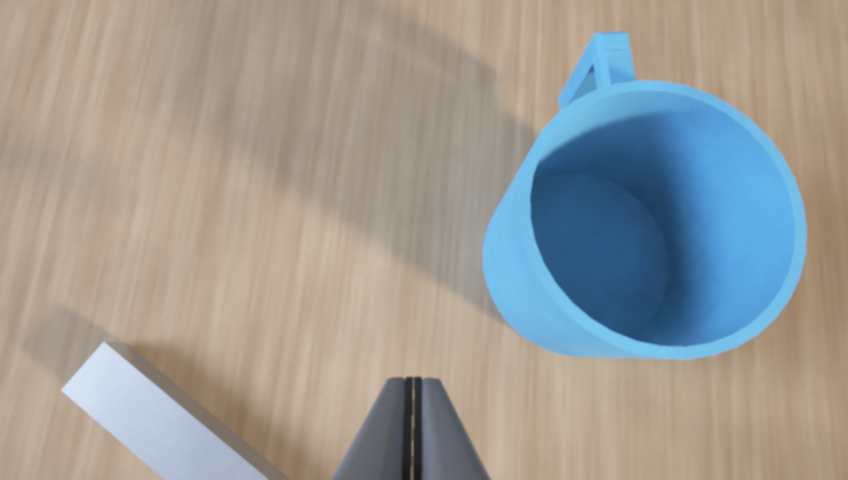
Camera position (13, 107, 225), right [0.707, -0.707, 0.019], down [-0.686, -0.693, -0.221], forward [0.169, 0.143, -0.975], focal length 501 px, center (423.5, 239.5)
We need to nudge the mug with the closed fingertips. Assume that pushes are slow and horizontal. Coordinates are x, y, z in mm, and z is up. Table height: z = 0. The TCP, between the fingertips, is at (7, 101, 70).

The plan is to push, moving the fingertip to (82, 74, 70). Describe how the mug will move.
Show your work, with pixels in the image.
The push goes from (413, 384) to (641, 271).
In the image, it goes mostly right.
The center of mass is at (602, 230). Projected to the push's height, it's at (643, 203).
The push's line passes below the center of mass.
Pushing right, below the center of mass, turns it counterclockwise.
Answer: It slides, and turns counterclockwise by about 20° (seen from above).
